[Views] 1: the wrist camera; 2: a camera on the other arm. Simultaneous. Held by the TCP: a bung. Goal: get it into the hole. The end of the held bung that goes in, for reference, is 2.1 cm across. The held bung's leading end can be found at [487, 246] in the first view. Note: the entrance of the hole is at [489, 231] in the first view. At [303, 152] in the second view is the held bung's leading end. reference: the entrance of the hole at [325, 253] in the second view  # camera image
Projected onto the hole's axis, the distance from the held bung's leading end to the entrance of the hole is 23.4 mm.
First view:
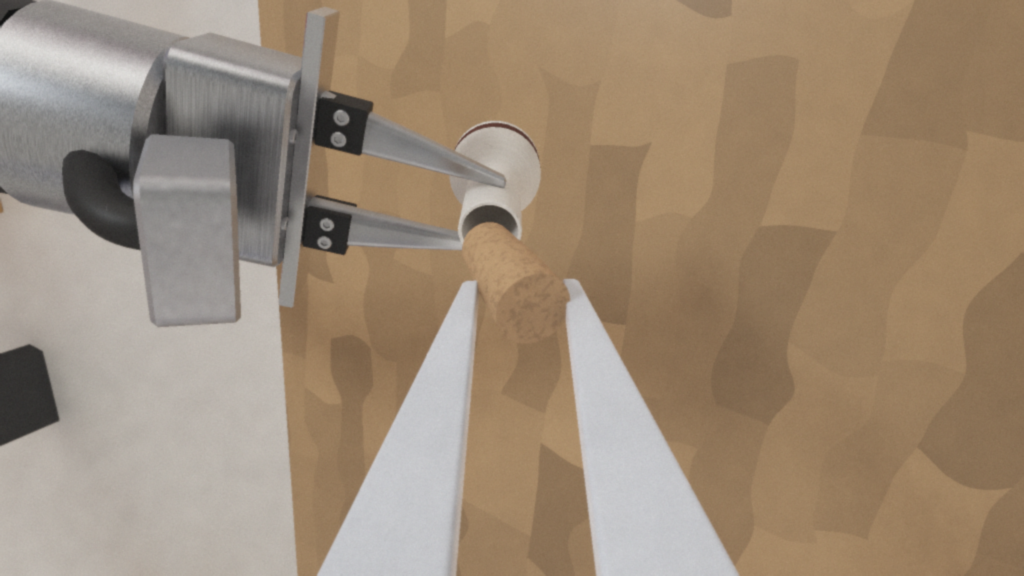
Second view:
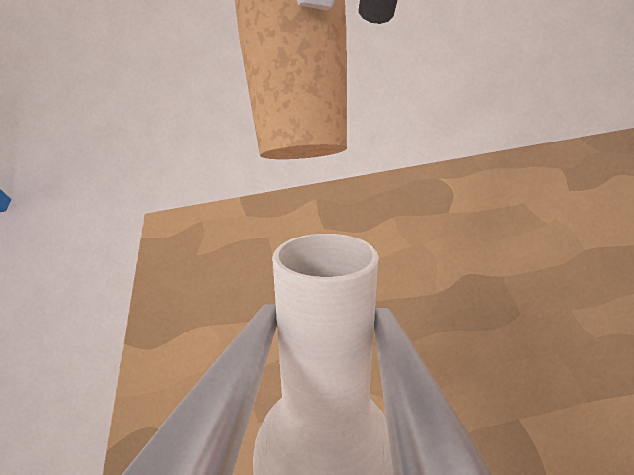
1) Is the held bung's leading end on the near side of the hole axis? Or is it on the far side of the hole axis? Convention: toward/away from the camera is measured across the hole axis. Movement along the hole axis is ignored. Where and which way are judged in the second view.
near side
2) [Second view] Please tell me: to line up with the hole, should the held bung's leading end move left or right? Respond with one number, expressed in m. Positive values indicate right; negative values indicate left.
0.005
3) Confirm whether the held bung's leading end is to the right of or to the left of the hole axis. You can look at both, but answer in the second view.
left
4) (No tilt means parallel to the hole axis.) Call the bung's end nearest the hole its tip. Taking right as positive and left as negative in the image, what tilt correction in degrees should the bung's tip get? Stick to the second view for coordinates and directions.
-4°
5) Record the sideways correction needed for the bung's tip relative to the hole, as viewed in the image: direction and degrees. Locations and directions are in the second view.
Left, 4°
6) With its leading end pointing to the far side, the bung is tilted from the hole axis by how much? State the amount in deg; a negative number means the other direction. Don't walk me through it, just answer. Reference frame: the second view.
-19
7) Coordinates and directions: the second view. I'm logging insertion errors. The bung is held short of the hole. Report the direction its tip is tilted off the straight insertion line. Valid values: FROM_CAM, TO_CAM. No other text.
TO_CAM
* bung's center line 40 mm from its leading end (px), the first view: [528, 302]
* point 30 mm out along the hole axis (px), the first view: [486, 267]
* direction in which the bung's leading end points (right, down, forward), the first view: [-0.33, -0.45, 0.83]
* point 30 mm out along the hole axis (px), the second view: [325, 117]
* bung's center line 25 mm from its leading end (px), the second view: [291, 24]
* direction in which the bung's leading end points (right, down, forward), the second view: [0.09, 0.99, 0.09]
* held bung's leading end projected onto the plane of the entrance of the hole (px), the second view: [306, 255]
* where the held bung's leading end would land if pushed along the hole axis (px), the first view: [489, 220]
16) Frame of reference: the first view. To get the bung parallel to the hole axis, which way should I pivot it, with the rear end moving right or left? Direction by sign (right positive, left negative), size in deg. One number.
-19
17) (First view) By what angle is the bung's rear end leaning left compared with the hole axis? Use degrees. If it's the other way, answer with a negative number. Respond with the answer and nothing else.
-19
